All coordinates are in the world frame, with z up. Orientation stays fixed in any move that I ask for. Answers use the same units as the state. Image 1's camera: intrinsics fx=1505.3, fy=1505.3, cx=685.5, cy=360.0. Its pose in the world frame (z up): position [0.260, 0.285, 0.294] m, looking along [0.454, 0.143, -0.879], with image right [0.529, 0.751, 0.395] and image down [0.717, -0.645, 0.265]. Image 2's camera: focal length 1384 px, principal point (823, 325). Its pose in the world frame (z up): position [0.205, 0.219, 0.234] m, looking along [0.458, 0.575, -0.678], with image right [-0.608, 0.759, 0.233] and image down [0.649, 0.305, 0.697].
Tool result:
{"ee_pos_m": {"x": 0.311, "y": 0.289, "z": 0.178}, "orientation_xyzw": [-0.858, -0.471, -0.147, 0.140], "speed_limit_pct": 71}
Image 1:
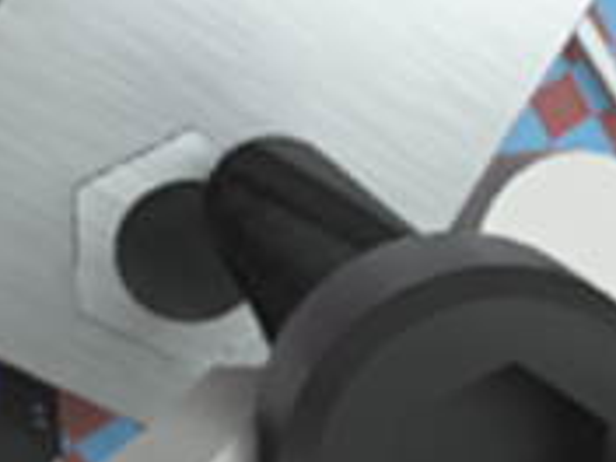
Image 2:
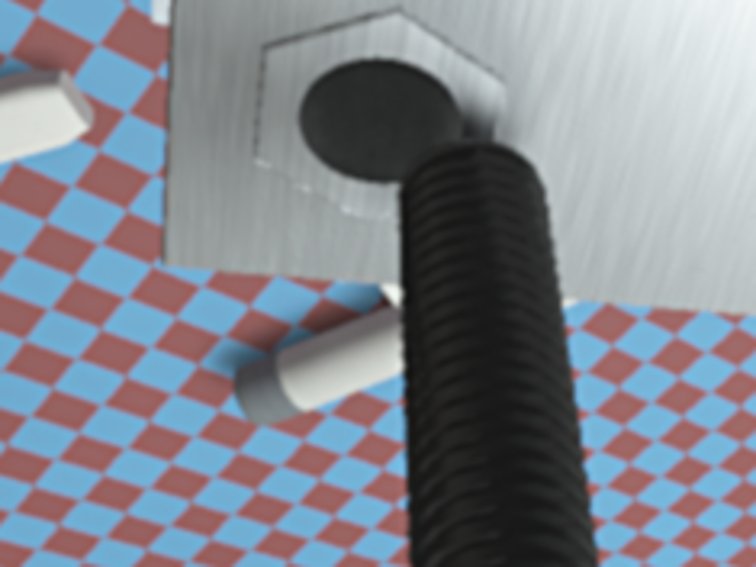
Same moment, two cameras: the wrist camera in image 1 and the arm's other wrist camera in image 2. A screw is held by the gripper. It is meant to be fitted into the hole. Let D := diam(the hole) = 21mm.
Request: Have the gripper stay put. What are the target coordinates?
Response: {"x": 0.311, "y": 0.289, "z": 0.178}
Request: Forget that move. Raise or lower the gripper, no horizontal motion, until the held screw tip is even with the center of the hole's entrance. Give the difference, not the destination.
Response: {"x": 0.000, "y": 0.000, "z": -0.007}
